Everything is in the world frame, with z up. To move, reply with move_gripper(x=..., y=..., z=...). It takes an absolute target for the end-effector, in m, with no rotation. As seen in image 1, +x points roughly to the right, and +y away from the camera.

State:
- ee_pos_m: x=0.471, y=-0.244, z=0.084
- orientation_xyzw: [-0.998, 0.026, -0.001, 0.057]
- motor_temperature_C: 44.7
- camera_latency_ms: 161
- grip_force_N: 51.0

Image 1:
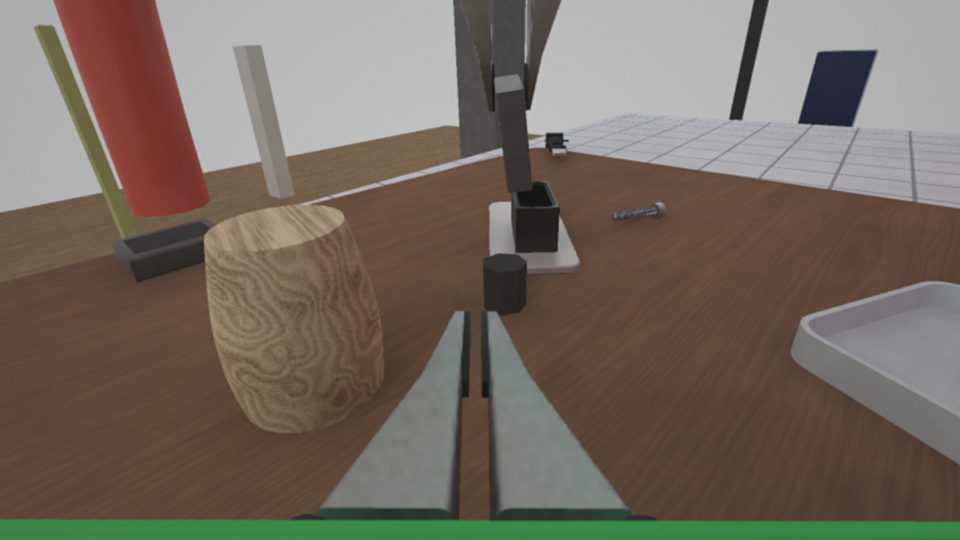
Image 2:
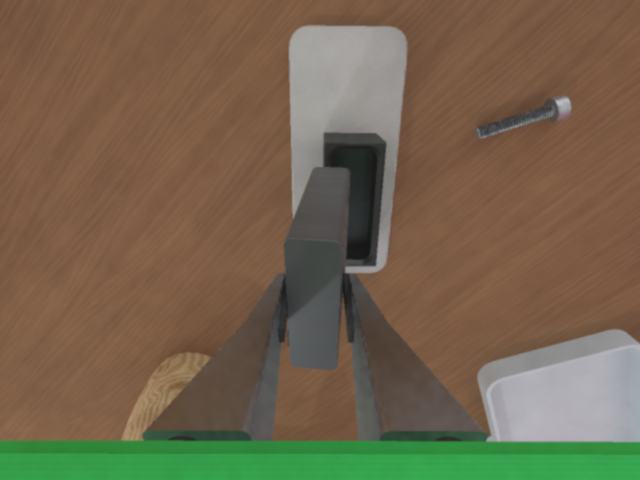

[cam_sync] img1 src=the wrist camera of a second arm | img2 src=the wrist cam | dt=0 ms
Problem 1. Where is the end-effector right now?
x=0.471, y=-0.244, z=0.084
